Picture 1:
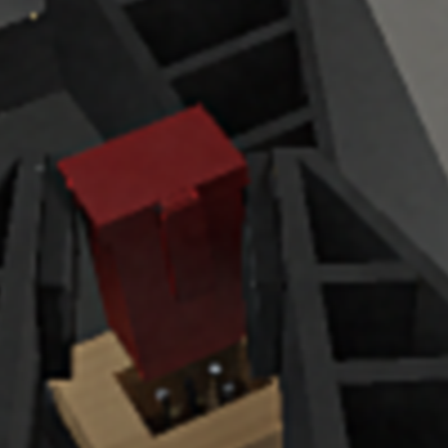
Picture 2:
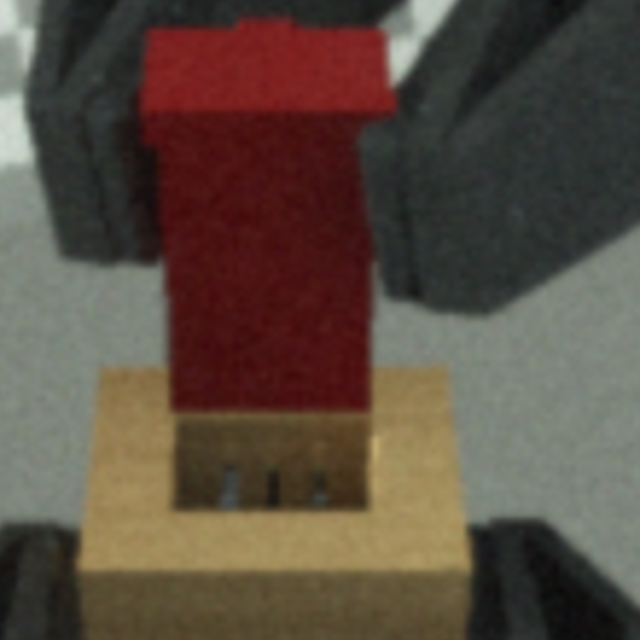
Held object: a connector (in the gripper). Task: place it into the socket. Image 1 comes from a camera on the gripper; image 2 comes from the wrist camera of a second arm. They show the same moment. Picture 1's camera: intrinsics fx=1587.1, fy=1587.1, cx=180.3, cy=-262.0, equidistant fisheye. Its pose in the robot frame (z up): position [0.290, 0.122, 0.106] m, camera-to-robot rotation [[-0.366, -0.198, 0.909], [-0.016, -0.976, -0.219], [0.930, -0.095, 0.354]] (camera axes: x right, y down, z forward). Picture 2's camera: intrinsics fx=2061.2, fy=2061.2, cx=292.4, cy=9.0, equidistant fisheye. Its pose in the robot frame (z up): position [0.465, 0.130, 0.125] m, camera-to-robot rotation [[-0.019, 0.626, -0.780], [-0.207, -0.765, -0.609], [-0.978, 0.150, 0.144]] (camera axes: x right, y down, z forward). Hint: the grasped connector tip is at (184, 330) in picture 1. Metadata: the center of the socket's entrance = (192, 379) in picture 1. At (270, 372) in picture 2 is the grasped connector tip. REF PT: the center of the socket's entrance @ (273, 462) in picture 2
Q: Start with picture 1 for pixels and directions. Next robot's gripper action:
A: It's lined up and straight, so guide it straight in.
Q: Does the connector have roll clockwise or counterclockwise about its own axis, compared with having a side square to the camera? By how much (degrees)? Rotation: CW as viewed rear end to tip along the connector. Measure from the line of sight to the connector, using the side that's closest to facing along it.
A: counterclockwise, 17 degrees
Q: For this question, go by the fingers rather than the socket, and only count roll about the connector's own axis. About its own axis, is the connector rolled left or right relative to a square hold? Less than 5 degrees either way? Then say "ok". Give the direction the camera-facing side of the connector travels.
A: right
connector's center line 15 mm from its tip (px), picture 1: (158, 200)
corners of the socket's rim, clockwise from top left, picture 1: (112, 374), (230, 322), (274, 383), (152, 438)
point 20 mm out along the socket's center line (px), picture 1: (158, 213)
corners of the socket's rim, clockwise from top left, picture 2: (174, 415), (372, 415), (378, 511), (169, 512)
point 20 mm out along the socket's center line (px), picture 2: (272, 158)
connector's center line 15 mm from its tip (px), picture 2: (268, 134)
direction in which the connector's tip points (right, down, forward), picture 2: [0.00, 0.88, 0.47]
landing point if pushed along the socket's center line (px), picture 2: (270, 462)
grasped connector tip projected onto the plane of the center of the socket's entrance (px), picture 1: (194, 378)
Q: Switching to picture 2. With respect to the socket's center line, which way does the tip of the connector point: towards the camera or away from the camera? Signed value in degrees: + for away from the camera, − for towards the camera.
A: 0
